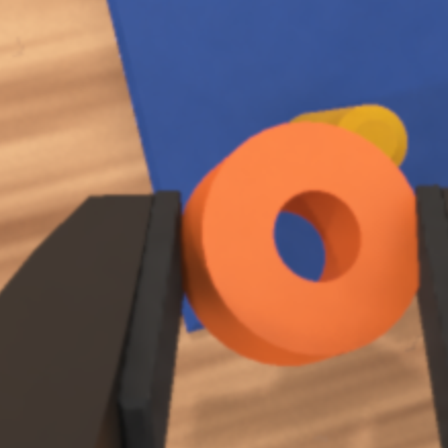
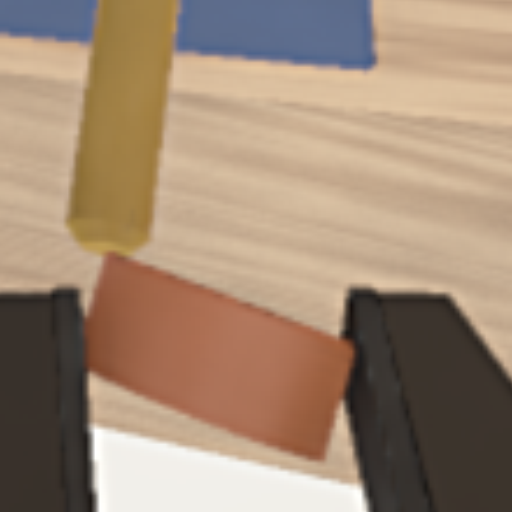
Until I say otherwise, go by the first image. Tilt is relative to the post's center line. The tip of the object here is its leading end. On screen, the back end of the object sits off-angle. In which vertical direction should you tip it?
Down
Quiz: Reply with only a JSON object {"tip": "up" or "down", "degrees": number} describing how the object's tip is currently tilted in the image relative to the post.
{"tip": "down", "degrees": 15}
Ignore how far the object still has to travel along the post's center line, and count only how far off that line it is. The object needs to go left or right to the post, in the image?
Right
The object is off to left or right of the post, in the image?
Left
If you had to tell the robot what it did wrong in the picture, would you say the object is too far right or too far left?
I'd say it's too far left.
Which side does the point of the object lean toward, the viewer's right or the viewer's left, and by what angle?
The viewer's left, 10°
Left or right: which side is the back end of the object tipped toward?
Right
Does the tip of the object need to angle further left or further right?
Further right
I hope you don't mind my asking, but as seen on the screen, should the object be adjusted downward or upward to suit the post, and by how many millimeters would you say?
Upward, 10.3 mm
